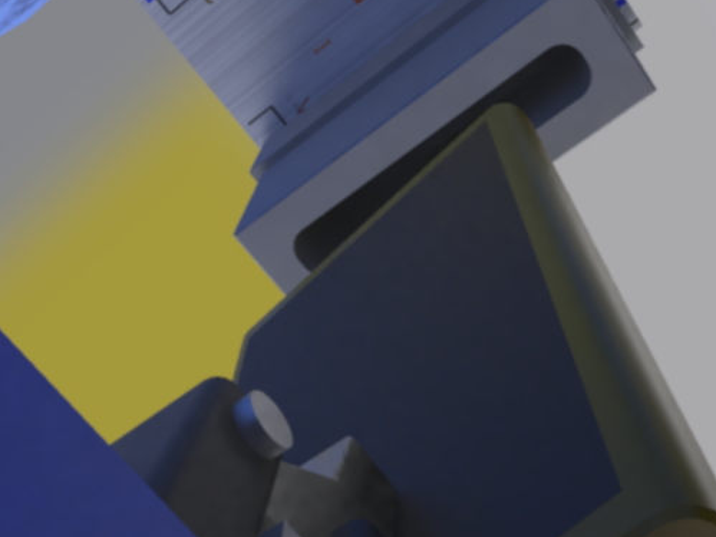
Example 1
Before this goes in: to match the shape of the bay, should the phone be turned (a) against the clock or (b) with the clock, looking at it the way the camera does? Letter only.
b
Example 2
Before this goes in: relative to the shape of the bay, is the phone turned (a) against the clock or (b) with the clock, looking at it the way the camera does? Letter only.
a
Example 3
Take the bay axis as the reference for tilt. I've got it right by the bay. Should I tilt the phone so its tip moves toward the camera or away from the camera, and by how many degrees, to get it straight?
Tip toward the camera, 3°
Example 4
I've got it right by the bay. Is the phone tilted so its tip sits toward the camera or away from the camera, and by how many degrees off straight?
Tip away from the camera, 3°
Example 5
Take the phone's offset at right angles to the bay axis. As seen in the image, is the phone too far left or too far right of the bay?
Too far left
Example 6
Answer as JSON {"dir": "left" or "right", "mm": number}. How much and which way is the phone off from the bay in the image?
{"dir": "left", "mm": 7.6}
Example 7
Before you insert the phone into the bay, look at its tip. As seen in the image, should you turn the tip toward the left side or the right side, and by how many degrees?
The right side, 3 degrees
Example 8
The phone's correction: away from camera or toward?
Toward the camera.
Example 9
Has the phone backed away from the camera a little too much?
Yes
